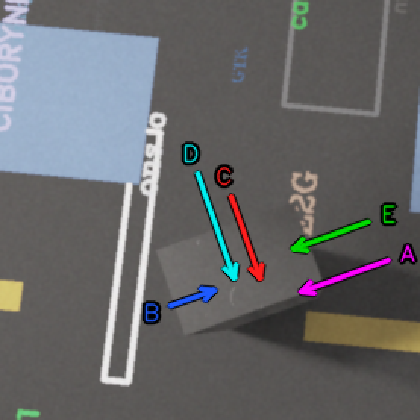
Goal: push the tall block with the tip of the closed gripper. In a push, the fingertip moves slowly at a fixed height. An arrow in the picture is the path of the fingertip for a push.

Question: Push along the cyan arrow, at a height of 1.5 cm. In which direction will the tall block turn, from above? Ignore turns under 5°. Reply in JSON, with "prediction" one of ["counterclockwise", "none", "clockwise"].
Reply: {"prediction": "counterclockwise"}
